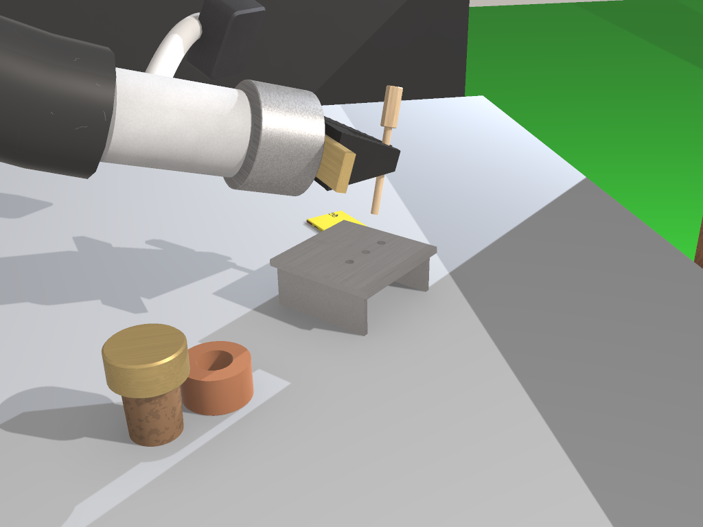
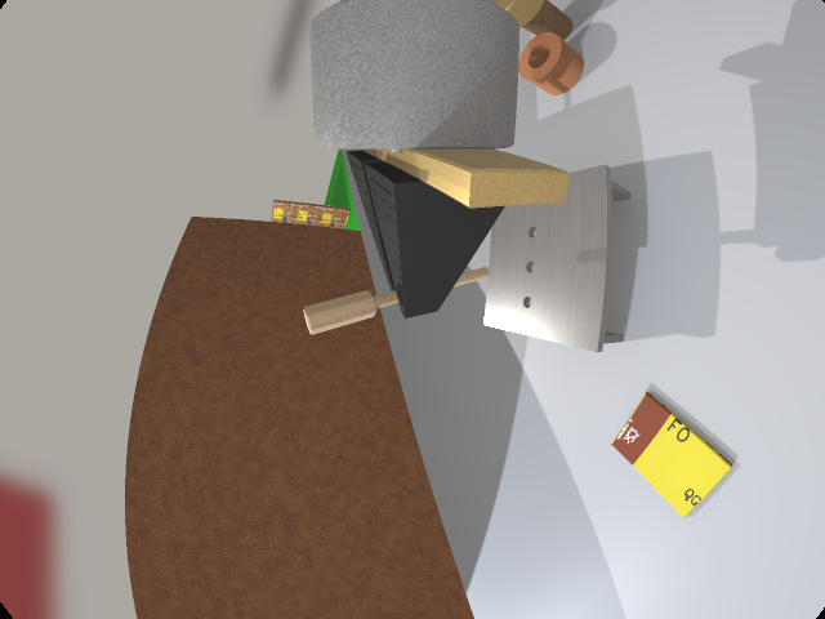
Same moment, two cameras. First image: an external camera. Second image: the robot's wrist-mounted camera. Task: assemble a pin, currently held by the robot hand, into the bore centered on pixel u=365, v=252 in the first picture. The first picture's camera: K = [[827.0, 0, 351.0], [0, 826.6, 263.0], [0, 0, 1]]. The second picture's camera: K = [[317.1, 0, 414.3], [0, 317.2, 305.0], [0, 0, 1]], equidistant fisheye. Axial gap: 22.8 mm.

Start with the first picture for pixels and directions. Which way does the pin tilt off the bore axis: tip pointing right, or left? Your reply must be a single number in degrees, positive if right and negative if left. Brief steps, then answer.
Tip at [374, 213]
50 mm back along its center line: [388, 125]
If it were straight, that would be at [374, 128]
The difference has a component of 14.4 px right
At about 1.84 px/mm, that's 14.4 / 1.84 = 7.8 mm
Its rear end leans asin(7.8 / 50) = 9° that way, so its tip points left
Answer: -9
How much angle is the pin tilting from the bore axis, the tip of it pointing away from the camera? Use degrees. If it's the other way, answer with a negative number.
-15
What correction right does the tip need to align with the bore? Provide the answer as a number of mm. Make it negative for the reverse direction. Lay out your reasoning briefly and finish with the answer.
Tip at [374, 213], bore at [365, 252]
Gap along the axis ≈ 22.8 mm
Pushed straight in, it lands at [374, 250]
Its miss has a component of 8.7 px right
Scale that way ≈ 1.74 px/mm
Offset = 8.7 / 1.74 = 5.0 mm
Answer: -5.0
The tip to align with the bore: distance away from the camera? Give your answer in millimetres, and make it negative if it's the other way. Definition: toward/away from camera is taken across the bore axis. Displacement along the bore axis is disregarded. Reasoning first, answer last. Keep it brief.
The first picture: tip at [374, 213], bore at [365, 252]
The second picture: tip at [485, 272], bore at [530, 267]
Let g be the gap along the axis, d the offset away from the first picture's camera, and s the offset to the right in the first picture
s ≈ 5.0 mm
In the first picture it looks 21.5 mm out along the axis: 0.9 g + 0.43 d = 21.5
In the second picture it looks 17.3 mm out along the axis: 0.69 g - 0.49 d + 0.53 s = 17.3
Solving: g = 22.8 mm, d = 2.2 mm
Answer: -2.2
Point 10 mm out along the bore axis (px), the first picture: [365, 236]
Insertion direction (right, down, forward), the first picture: [0.01, 0.90, 0.44]
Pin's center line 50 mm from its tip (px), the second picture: [368, 304]
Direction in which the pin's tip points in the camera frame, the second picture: [0.87, -0.26, 0.42]
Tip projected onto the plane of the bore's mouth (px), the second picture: [525, 277]
